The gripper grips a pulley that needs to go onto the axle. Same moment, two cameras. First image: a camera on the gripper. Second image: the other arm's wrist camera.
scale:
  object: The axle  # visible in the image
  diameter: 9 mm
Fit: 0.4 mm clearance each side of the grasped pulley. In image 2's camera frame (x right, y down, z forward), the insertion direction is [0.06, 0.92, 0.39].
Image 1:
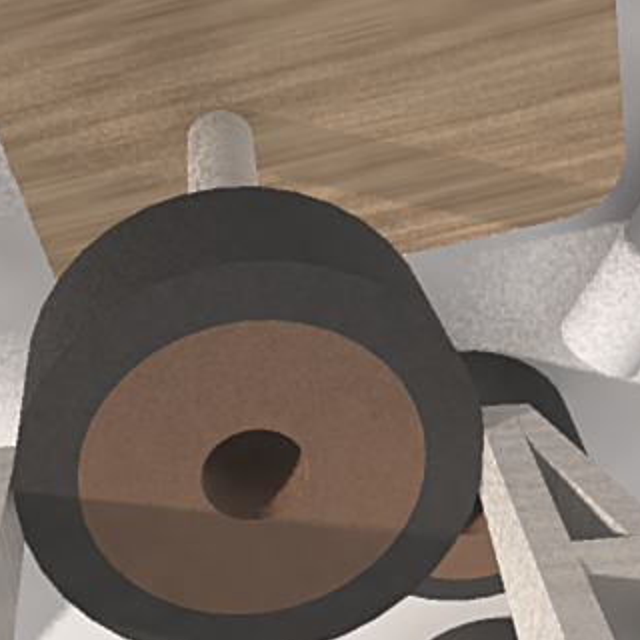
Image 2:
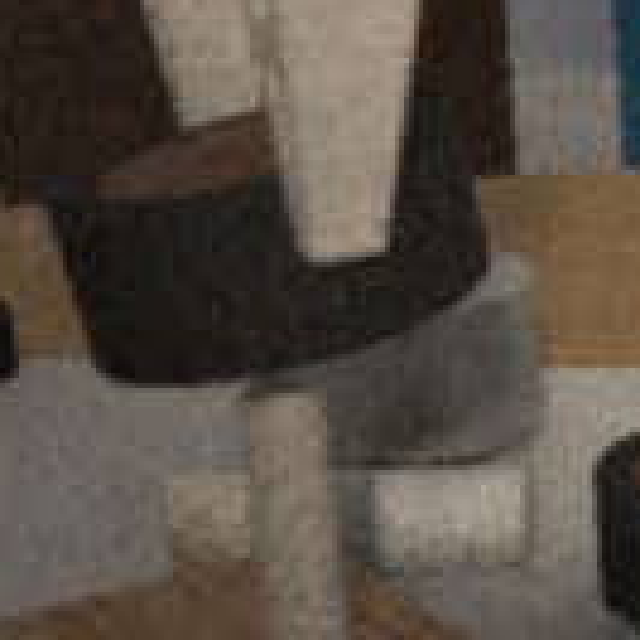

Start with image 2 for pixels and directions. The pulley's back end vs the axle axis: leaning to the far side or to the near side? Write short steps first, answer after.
If it were straight, the pulley would be seen about 74° from end-on
It's seen about 76° from end-on
Its back end leans 76 - 74 = 2° to the far side, so its leading end points to the near side
Final answer: Far side
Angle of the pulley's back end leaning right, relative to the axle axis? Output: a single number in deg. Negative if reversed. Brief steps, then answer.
Leading end at (294, 314)
10 mm back along its center line: (268, 221)
If it were straight, that would be at (284, 219)
The difference has a component of 15.7 px left
At about 9.86 px/mm, that's 15.7 / 9.86 = 1.6 mm
Its back end leans asin(1.6 / 10) = 9° that way, so its leading end points right
Final answer: -9
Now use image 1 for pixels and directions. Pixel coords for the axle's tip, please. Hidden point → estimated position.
(231, 313)
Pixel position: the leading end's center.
(235, 373)
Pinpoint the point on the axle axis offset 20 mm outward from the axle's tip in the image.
(239, 442)
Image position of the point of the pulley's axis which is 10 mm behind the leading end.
(245, 427)
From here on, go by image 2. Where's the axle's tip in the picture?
(279, 384)
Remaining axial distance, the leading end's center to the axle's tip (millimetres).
7.1 mm
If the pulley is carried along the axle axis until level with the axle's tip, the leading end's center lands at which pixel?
(301, 380)
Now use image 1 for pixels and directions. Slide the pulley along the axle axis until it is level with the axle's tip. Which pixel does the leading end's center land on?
(232, 331)
